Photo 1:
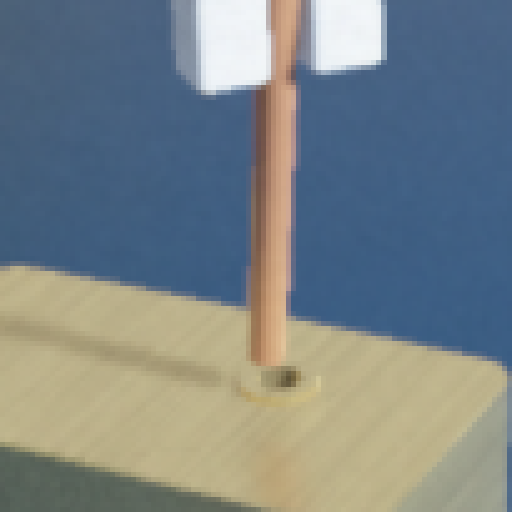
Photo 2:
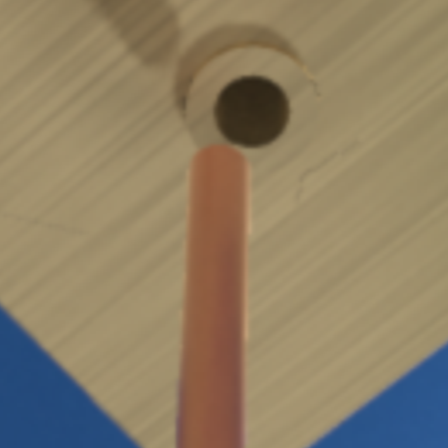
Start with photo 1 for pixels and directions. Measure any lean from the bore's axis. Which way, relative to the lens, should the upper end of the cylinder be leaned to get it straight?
Away from the lens

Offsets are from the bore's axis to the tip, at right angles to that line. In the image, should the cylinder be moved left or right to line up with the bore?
Right

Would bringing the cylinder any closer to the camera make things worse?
Yes

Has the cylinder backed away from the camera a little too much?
No

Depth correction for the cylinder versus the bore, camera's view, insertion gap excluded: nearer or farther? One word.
farther

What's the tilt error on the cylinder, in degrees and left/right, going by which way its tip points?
3.4° left

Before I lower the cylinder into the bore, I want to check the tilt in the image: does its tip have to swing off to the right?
Yes

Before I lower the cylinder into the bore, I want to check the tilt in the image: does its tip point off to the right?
No
